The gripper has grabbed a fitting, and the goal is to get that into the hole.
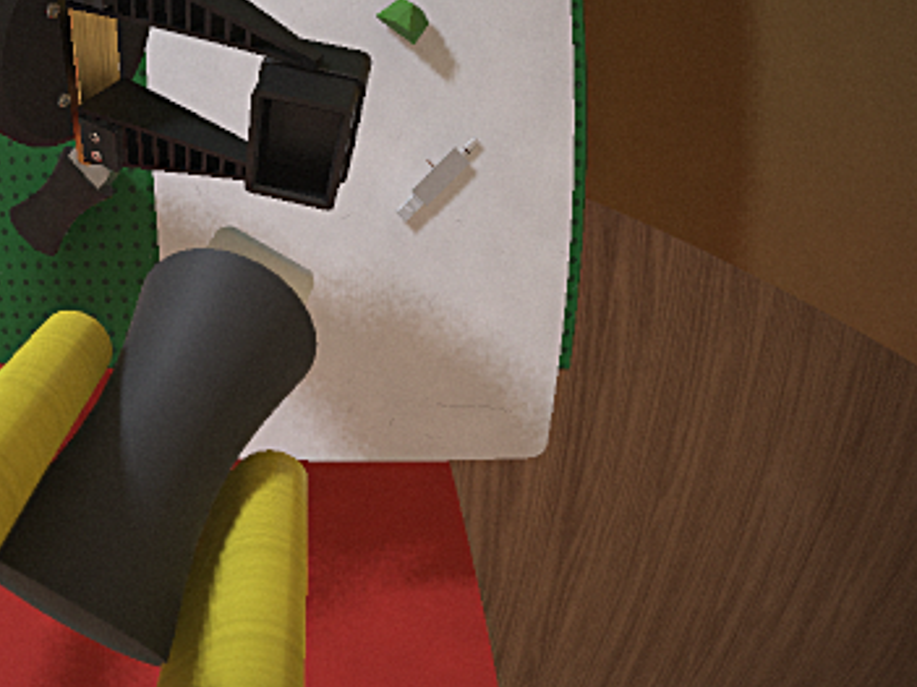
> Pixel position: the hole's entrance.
(294, 153)
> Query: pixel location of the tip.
(250, 284)
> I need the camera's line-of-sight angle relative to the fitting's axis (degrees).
51°
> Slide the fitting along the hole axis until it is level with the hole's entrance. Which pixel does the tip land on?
(306, 129)
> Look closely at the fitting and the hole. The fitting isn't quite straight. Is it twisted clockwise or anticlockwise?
clockwise
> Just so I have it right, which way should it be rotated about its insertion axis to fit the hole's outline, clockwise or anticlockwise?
Anticlockwise
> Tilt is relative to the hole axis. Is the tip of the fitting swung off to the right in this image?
Yes.
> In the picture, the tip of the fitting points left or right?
right
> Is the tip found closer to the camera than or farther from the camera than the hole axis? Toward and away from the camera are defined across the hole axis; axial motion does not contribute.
closer
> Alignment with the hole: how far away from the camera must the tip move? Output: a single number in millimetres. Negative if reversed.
8.5
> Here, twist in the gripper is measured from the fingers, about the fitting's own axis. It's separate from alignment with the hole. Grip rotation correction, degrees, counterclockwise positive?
-10°
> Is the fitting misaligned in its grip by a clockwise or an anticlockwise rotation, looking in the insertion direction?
Anticlockwise
